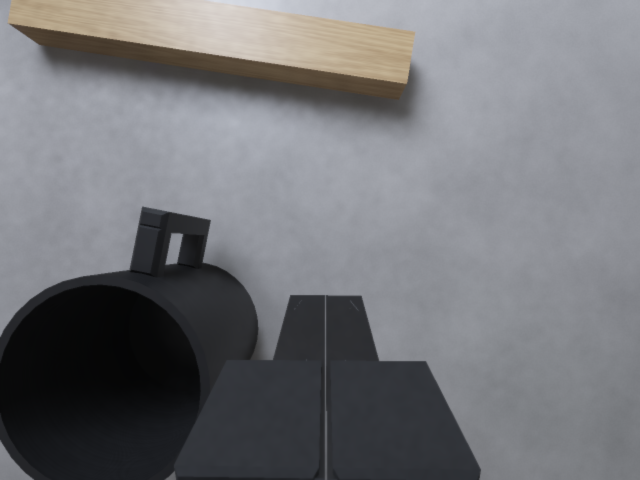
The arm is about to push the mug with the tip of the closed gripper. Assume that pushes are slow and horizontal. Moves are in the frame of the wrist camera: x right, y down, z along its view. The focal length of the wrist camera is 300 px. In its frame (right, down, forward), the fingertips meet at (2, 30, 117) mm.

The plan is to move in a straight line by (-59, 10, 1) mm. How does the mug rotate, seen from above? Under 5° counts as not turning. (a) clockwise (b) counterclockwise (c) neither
c

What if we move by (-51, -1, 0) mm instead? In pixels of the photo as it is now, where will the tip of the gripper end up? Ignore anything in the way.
(195, 313)

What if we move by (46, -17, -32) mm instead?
(490, 284)

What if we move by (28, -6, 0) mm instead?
(397, 301)

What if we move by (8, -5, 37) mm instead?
(339, 288)
